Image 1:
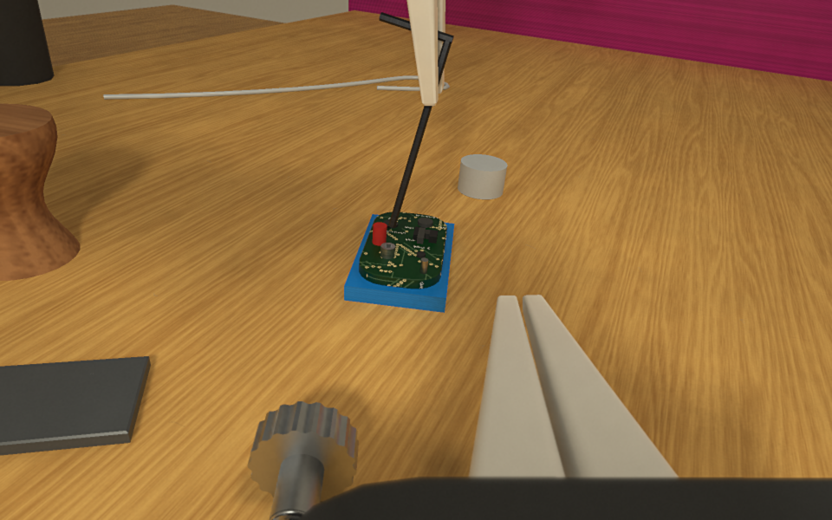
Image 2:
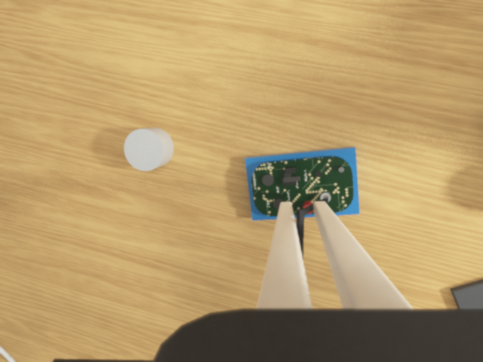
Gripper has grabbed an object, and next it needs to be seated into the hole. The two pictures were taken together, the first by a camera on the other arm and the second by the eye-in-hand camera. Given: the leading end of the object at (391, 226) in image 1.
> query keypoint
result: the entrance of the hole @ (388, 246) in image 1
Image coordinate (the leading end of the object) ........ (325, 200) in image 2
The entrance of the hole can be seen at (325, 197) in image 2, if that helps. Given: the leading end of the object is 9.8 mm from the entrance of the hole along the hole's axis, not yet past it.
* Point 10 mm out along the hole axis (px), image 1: (389, 225)
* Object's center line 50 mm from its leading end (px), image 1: (425, 114)
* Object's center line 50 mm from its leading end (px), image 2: (312, 207)
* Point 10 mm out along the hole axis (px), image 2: (326, 201)
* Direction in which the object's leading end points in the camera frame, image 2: [0.35, -0.01, 0.94]
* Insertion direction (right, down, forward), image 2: [0.19, -0.20, 0.96]
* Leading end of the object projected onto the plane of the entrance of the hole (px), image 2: (325, 196)
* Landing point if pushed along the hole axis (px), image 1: (390, 246)
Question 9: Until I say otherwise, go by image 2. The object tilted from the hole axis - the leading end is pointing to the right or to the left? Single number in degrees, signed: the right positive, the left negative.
10
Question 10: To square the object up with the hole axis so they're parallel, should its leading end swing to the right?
No
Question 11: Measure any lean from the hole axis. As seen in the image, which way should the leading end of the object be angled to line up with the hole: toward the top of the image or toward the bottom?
top
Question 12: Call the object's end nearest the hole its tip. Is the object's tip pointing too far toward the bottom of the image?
Yes
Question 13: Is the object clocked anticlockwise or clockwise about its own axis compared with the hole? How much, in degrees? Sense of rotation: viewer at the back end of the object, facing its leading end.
Can't tell exactly from this view: somewhere between 35 deg clockwise and 9 deg anticlockwise. I'd look again from closer, or from another side.
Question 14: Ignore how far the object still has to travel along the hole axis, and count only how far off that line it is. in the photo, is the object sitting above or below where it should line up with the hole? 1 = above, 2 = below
1
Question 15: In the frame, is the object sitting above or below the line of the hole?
Above
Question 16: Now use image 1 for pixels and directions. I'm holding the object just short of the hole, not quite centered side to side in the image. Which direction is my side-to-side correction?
Leftward.
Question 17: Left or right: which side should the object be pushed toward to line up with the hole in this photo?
left
